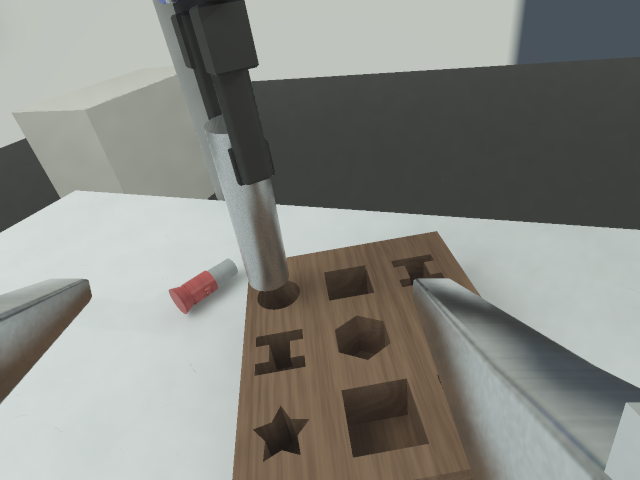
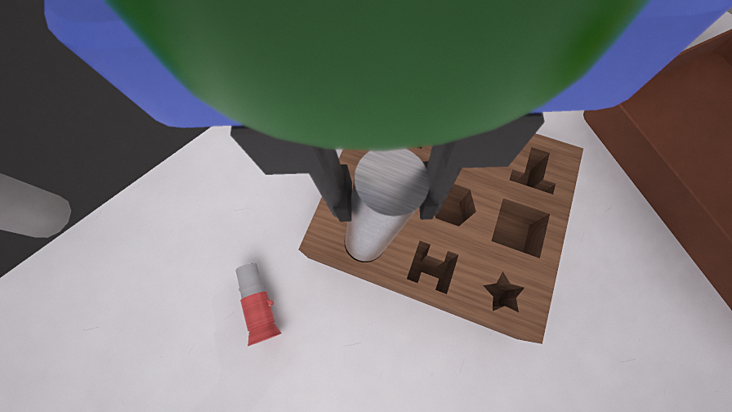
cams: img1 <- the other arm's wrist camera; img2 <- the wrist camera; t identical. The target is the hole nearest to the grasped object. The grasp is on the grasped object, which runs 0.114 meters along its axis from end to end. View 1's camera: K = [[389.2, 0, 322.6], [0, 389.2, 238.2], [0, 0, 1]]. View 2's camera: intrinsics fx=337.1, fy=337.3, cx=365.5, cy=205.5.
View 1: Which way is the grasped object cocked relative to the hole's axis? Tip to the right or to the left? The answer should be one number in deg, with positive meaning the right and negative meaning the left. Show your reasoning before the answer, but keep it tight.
Tip at (268, 276)
50 mm back along its center line: (255, 219)
If it were straight, that would be at (252, 216)
The difference has a component of 1.8 px to the right
At about 1.6 px/mm, that's 1.8 / 1.6 = 1.1 mm
Its top leans asin(1.1 / 50) = 1° that way, so its tip points to the left
So: -1
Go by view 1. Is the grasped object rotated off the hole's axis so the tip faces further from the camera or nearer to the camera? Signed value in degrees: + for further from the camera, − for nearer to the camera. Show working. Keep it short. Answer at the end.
If it were straight, the grasped object would be seen about 53° from end-on
It's seen about 47° from end-on
Its top leans 53 - 47 = 6° nearer to the camera, so its tip points further from the camera
So: 6
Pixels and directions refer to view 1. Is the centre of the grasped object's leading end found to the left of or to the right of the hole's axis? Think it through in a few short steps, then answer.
Tip at (268, 276), hole at (278, 294)
Gap along the axis ≈ 19.6 mm
Pushed straight in, it lands at (274, 296)
Its miss has a component of 4.5 px to the left
Scale that way ≈ 1.37 px/mm
Offset = 4.5 / 1.37 = 3.3 mm
So: Left
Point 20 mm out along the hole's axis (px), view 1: (273, 273)
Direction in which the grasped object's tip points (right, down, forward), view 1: [0.09, 0.77, 0.63]
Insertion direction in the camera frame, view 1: [0.13, 0.82, 0.55]
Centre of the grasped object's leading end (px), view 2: (365, 240)
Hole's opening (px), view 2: (365, 241)
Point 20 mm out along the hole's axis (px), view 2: (364, 235)
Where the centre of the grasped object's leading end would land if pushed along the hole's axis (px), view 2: (365, 245)
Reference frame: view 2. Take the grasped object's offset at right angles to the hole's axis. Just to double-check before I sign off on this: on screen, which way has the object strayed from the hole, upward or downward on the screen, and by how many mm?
Downward, 3.5 mm
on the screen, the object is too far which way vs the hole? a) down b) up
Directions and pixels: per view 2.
a
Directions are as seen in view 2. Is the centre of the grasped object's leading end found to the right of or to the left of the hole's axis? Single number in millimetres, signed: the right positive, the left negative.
0.7
